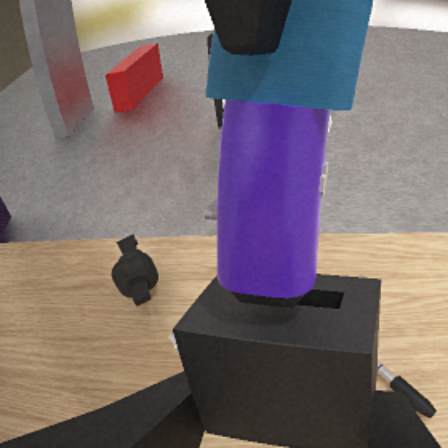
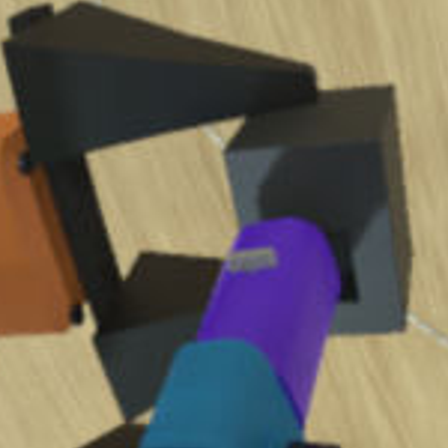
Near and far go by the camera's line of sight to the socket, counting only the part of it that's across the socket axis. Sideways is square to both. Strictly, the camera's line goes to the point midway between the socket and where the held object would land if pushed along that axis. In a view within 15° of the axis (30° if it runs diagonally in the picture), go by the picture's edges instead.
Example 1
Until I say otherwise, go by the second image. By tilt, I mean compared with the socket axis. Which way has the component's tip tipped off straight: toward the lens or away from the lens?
Toward the lens, by 5°.

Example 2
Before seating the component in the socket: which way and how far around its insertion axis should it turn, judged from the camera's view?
clockwise 6°

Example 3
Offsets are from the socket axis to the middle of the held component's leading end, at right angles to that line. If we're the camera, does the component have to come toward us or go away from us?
away from us

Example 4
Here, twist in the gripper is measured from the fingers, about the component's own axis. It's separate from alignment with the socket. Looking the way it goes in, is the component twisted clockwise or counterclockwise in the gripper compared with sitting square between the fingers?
It's twisted counterclockwise in the gripper.

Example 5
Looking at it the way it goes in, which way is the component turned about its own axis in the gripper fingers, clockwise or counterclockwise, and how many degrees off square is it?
15° counterclockwise

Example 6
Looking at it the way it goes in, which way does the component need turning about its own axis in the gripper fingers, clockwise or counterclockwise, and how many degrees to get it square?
15° clockwise

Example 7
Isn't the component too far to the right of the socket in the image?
No
